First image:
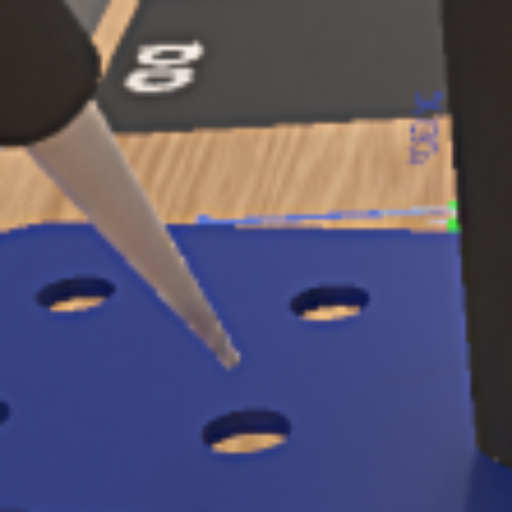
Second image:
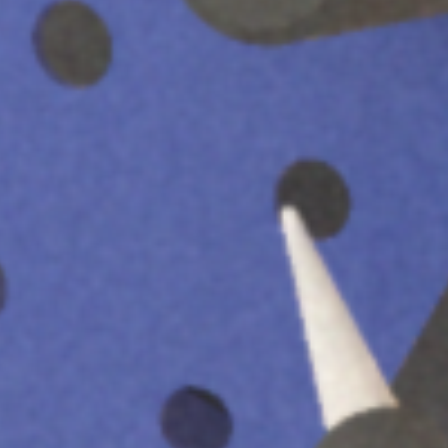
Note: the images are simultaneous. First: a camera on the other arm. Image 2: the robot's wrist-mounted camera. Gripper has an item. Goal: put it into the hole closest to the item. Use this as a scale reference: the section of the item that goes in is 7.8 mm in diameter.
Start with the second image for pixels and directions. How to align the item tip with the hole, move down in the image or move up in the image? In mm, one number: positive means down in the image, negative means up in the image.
-0.4
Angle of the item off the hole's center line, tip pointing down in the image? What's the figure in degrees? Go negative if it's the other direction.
-23
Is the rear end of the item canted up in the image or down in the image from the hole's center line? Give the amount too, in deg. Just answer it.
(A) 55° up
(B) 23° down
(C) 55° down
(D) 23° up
B
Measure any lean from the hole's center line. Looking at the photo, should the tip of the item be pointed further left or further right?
It should be pointed further right.
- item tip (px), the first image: [231, 360]
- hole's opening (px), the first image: [246, 430]
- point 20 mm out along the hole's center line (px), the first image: [223, 244]
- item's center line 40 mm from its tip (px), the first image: [45, 107]
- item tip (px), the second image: [289, 214]
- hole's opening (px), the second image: [311, 200]
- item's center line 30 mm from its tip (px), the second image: [349, 381]
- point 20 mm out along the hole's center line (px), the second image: [267, 227]
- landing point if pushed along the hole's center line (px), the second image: [304, 204]
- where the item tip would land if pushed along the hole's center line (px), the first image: [240, 427]
